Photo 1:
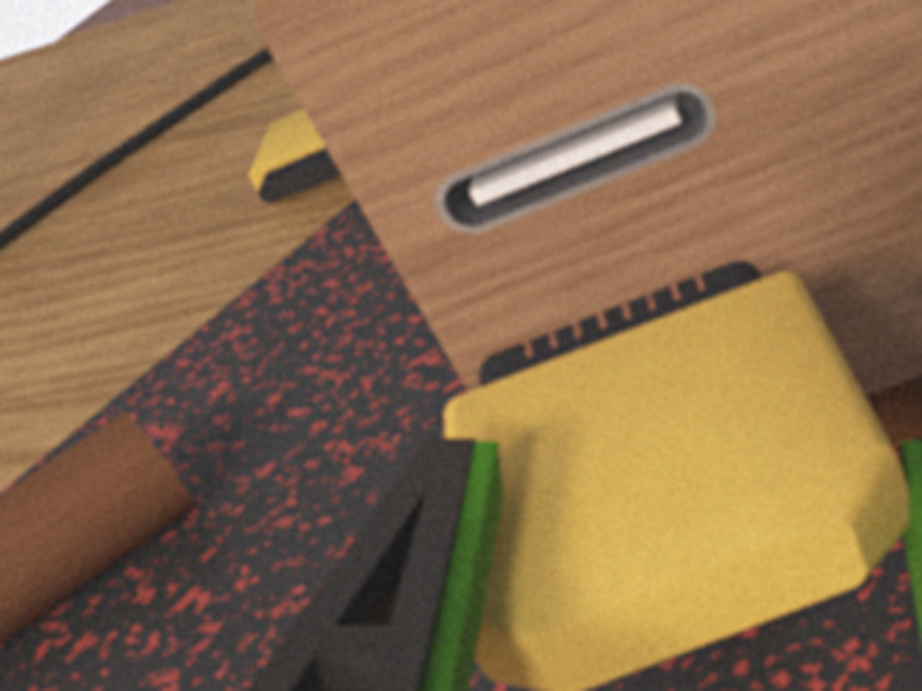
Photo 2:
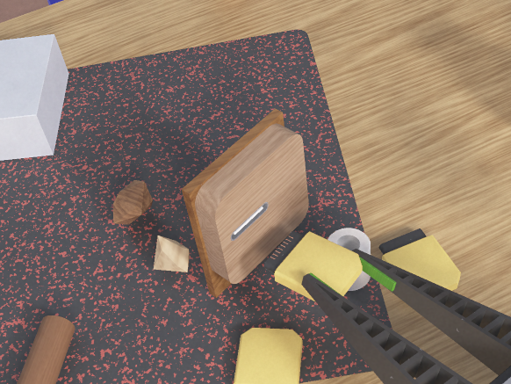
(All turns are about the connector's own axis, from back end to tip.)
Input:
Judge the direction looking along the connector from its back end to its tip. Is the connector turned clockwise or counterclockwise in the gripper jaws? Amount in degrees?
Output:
Counterclockwise, 19 deg
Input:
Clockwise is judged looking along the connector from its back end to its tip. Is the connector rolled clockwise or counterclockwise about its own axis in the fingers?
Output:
Counterclockwise
